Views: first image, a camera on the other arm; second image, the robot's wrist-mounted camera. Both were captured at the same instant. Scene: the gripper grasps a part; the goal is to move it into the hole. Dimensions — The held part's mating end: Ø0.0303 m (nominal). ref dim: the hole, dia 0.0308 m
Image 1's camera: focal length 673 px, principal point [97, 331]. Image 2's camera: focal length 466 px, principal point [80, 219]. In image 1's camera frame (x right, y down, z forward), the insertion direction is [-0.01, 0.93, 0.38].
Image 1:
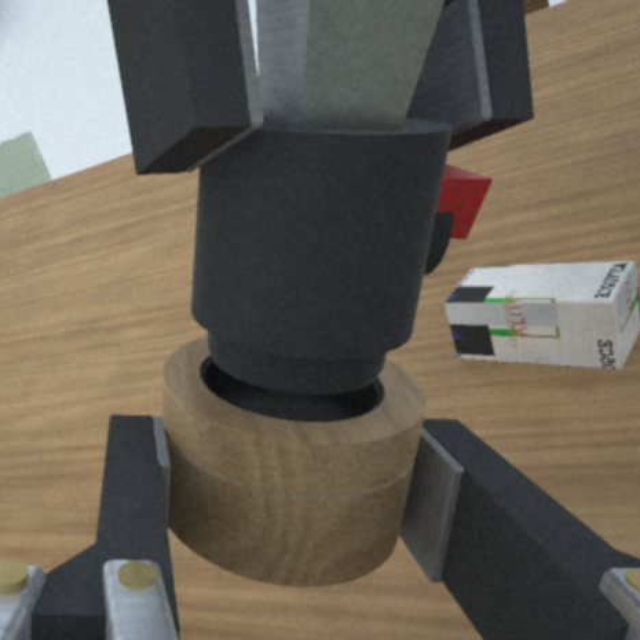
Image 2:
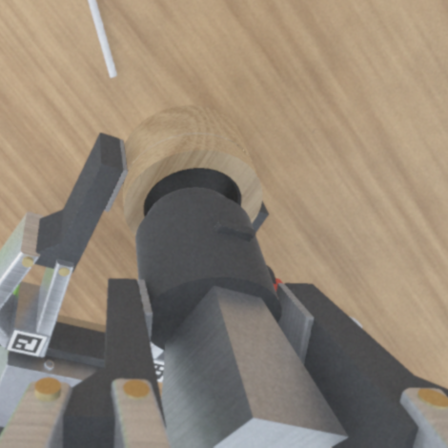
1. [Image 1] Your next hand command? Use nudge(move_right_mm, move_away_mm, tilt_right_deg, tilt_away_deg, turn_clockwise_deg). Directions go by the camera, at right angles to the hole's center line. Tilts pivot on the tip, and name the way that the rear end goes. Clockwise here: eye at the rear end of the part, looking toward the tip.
nudge(-0.1, 2.3, 0, 0, 0)
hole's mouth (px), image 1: [289, 377]
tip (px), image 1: [292, 357]
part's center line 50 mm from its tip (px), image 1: [330, 52]
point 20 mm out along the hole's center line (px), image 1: [302, 272]
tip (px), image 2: [189, 221]
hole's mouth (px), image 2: [191, 206]
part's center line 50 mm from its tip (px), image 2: [217, 353]
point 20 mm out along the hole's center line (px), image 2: [201, 249]
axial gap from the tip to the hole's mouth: 5.1 mm
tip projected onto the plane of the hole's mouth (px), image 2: [187, 211]
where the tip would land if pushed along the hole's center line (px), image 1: [288, 382]
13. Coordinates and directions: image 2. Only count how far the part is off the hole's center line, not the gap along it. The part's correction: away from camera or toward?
Toward the camera.
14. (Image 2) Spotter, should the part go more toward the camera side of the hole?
Yes
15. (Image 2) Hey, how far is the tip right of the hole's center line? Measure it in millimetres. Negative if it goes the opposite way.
-1.8
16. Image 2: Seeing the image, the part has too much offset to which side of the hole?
The left
